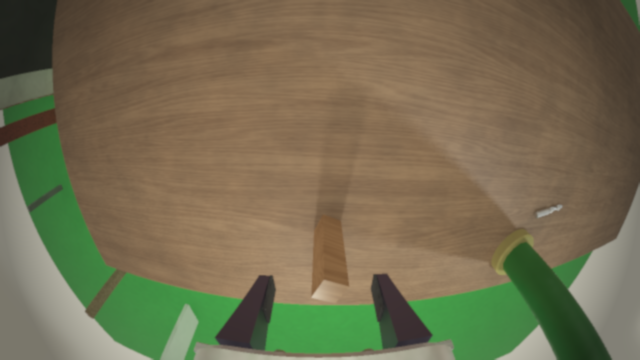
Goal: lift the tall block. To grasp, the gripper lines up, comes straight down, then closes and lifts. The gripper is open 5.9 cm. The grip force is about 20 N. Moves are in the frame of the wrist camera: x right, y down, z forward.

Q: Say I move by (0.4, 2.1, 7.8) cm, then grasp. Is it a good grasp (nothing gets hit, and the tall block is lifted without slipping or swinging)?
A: Yes.
